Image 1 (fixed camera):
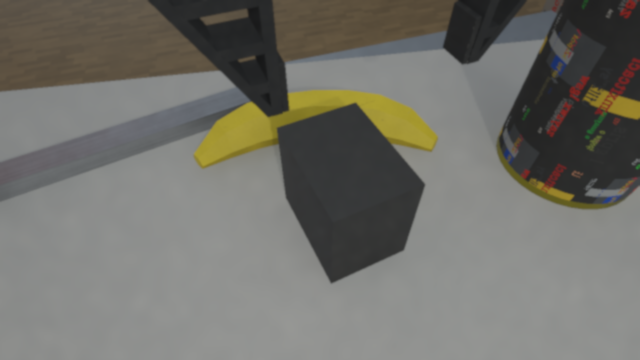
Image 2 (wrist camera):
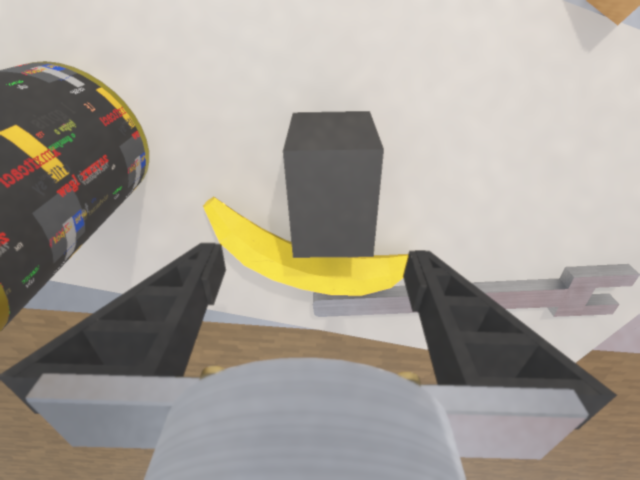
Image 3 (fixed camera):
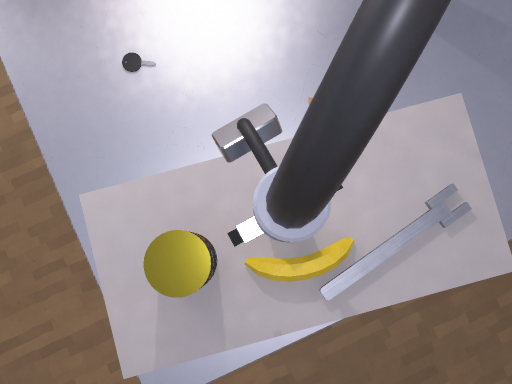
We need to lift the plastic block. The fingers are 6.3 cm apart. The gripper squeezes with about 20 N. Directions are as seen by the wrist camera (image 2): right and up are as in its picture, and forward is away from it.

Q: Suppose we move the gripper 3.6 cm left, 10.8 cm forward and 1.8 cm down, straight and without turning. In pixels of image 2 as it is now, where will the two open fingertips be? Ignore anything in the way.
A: [217, 274] and [311, 278]

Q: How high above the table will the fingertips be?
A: 1.2 cm

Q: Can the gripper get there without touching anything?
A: No.

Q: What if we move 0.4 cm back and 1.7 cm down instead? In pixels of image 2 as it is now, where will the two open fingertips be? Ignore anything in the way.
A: [221, 308] and [408, 315]

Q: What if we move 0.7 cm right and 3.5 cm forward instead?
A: [262, 252] and [401, 257]

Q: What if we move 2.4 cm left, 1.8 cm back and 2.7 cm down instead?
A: [126, 353] and [340, 359]

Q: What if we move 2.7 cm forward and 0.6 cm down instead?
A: [242, 267] and [389, 272]

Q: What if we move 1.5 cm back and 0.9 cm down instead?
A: [210, 289] and [417, 296]

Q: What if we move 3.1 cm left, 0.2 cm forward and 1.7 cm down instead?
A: [139, 304] and [318, 310]

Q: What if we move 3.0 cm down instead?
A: [224, 344] and [405, 350]

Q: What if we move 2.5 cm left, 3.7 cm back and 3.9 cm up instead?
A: [74, 100] and [342, 111]
